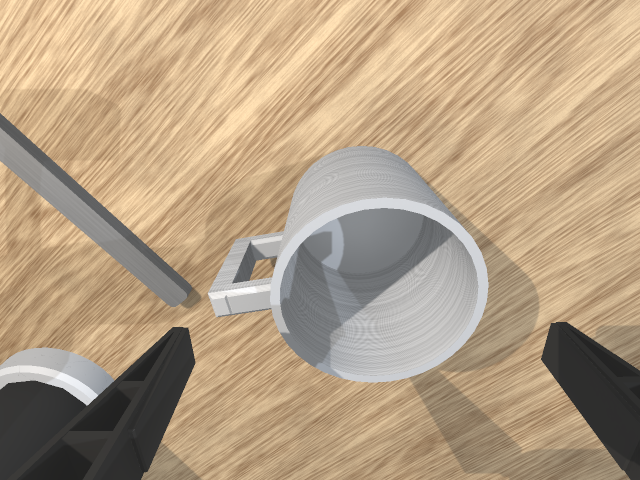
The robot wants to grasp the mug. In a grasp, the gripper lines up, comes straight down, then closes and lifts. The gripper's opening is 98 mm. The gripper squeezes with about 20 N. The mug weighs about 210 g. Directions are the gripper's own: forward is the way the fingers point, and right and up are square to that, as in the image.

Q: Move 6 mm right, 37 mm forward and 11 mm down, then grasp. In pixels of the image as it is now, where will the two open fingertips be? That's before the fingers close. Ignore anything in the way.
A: [243, 302] and [503, 299]

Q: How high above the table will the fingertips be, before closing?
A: 82 mm

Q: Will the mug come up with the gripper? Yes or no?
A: Yes

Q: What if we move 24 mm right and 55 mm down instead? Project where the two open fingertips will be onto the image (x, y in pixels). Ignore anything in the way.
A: [289, 472] and [582, 471]

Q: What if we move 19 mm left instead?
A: [124, 345] and [473, 341]

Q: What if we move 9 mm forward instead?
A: [201, 325] and [529, 321]

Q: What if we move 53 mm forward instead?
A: [233, 258] and [475, 254]
